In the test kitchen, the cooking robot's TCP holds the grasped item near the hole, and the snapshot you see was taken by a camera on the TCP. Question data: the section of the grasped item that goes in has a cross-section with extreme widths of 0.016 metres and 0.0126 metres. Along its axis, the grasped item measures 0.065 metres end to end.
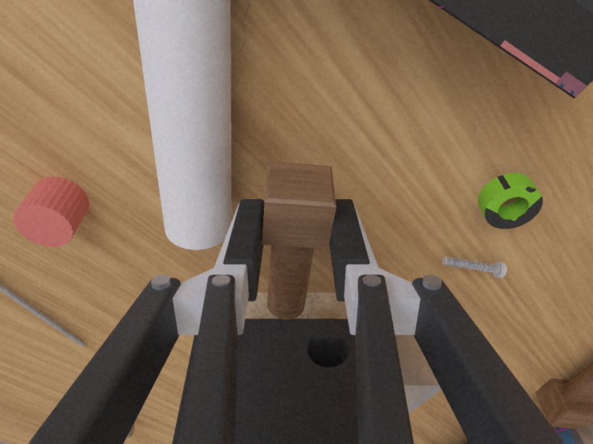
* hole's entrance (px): [327, 348]
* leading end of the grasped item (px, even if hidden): [285, 305]
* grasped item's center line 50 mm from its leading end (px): [296, 216]
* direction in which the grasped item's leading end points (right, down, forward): [-0.09, 0.75, 0.65]
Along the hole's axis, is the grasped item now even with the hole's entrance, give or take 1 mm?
yes
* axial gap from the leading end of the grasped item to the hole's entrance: 1 mm
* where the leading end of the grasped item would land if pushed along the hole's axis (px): [285, 306]
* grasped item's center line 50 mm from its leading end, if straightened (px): [283, 215]
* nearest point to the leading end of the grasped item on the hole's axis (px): [327, 347]
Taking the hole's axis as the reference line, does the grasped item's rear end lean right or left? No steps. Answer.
right
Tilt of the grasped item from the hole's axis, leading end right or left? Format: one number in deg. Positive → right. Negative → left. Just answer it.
-5
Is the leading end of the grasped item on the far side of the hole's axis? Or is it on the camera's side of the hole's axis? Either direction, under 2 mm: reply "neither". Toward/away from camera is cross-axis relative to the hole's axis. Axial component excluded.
far side
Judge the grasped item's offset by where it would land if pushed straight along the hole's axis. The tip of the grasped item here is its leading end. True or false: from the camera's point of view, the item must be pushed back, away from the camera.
False
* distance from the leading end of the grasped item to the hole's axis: 27 mm
